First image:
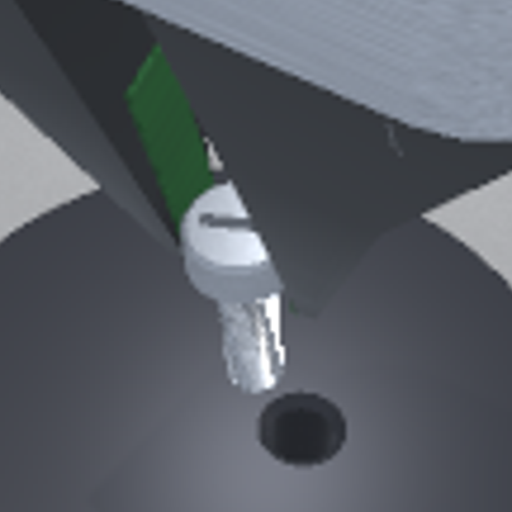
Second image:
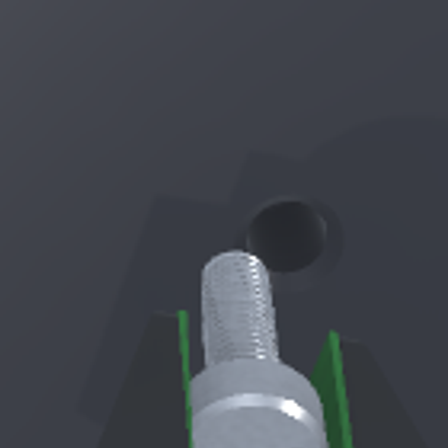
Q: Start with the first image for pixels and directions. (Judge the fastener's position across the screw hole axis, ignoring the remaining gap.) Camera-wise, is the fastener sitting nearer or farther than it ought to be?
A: farther
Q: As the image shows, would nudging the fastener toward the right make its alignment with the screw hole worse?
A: No
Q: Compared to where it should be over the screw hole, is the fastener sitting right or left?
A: left
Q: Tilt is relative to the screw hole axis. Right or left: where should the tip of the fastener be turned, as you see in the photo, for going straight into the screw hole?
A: left
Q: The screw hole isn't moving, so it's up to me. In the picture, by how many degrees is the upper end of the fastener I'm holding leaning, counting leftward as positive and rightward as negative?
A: 5°
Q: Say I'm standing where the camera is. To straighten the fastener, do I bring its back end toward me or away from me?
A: Away
